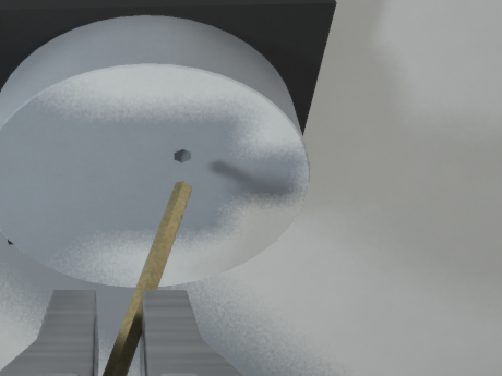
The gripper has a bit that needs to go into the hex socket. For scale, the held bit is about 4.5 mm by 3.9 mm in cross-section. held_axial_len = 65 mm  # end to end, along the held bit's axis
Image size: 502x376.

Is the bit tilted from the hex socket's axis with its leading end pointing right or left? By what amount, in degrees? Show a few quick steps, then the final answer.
Leading end at (183, 186)
30 mm back along its center line: (145, 290)
If it were straight, that would be at (194, 297)
The difference has a component of 47.7 px left
At about 4.99 px/mm, that's 47.7 / 4.99 = 9.6 mm
Its rear end leans asin(9.6 / 30) = 19° that way, so its leading end points right
Answer: right, 19°
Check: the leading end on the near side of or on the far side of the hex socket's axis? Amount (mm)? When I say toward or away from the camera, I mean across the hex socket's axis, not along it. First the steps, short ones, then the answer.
Leading end at (183, 186), hex socket at (182, 156)
Gap along the axis ≈ 10.3 mm
Pushed straight in, it lands at (180, 155)
Its miss has a component of 0.5 px to the near side
Scale that way ≈ 2.9 px/mm
Offset = 0.5 / 2.9 = 0.2 mm
Answer: near side, 0.2 mm
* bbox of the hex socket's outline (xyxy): [173, 149, 191, 162]
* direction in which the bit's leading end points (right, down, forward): [0.32, -0.68, 0.66]
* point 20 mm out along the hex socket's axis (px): (188, 219)
